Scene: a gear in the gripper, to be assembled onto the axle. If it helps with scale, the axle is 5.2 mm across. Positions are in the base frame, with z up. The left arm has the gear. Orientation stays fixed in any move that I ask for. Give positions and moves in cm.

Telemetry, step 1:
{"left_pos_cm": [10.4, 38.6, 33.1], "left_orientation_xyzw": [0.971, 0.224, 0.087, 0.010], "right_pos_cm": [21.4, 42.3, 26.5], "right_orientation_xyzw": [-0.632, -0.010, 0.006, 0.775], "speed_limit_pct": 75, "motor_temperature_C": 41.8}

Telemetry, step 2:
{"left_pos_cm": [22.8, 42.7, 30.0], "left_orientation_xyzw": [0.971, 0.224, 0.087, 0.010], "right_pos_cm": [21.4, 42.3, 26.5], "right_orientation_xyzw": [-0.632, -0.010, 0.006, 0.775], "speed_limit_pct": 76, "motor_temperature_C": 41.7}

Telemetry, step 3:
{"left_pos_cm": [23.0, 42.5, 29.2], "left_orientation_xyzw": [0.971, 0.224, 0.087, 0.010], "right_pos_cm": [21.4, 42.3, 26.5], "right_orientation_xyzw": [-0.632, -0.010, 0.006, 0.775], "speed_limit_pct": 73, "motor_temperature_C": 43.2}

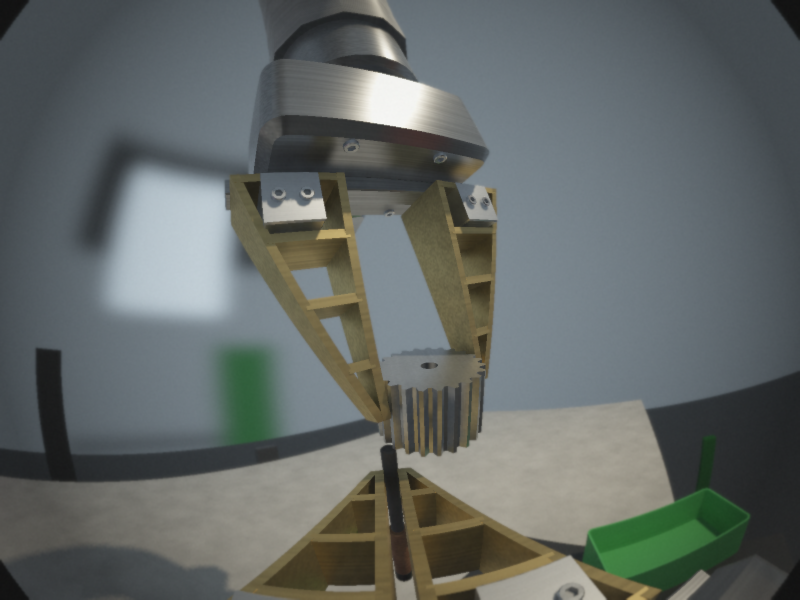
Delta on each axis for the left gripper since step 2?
[0.2, -0.2, -0.8]
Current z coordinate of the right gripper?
26.5
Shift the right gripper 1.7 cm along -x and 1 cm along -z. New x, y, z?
[19.7, 42.3, 25.5]
